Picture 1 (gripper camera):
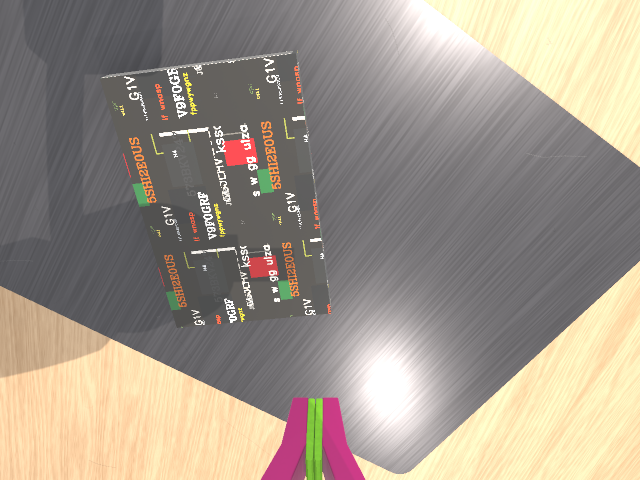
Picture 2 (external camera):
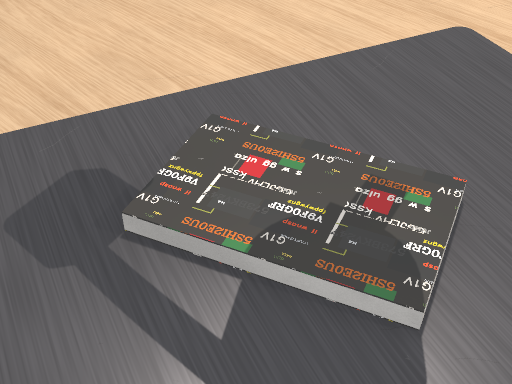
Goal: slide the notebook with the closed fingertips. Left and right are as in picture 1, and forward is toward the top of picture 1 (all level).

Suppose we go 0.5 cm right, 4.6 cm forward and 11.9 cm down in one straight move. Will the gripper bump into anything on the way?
No.
